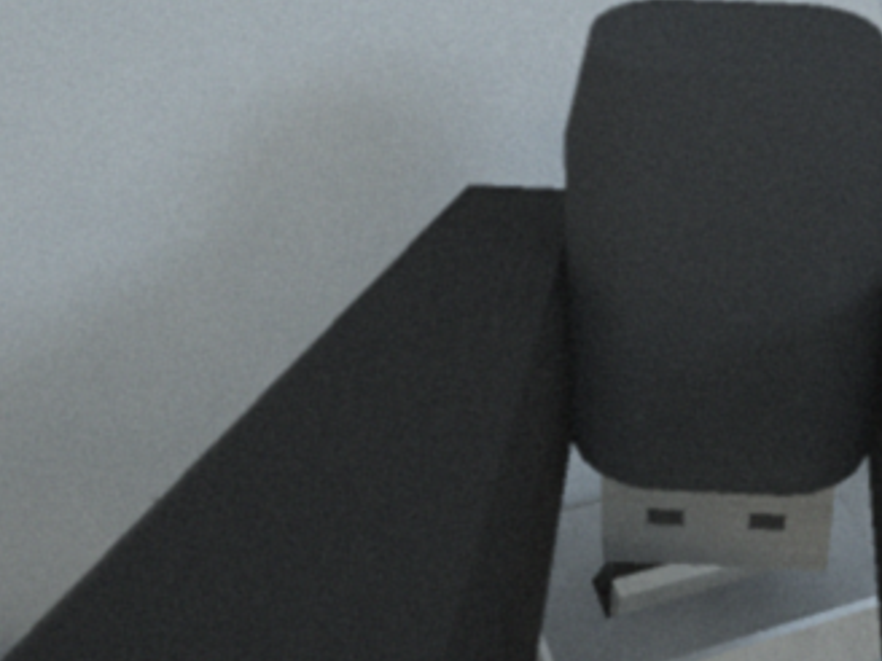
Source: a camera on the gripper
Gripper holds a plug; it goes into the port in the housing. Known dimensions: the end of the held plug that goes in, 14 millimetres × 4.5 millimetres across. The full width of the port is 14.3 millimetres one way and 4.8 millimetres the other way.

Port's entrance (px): x=699, y=557
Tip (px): x=715, y=541
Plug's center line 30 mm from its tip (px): x=733, y=131
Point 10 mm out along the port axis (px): x=712, y=452
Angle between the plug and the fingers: 90°
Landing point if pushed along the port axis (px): x=712, y=560
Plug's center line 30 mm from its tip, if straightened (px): x=768, y=161

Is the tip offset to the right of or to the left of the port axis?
Right

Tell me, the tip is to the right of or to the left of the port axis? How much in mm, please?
Right, 1 mm

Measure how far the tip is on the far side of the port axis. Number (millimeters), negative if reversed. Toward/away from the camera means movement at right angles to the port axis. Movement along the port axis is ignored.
0

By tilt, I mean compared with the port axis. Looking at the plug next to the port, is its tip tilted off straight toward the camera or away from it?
Its tip is tilted off toward the camera.

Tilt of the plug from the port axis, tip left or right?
Right

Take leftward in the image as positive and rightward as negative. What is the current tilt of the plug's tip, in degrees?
-4°

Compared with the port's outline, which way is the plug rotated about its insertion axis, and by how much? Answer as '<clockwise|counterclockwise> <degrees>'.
clockwise 25
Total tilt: 6°
